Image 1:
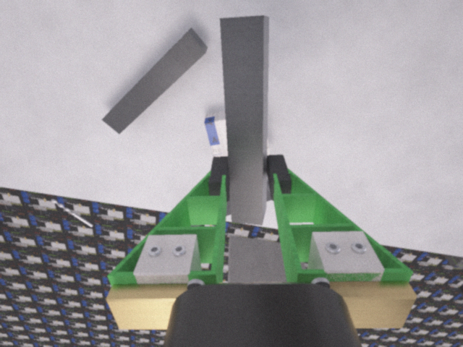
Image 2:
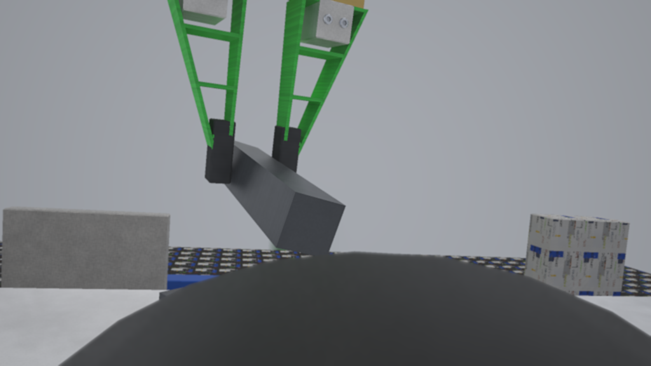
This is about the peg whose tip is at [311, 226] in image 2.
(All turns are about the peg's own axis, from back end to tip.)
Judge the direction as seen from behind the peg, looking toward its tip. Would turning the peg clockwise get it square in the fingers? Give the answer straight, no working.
yes
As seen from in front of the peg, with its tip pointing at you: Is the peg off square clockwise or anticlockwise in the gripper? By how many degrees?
12° clockwise
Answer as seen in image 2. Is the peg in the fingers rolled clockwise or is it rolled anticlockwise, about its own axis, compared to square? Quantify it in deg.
12° clockwise
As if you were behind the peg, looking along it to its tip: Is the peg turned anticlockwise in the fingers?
yes
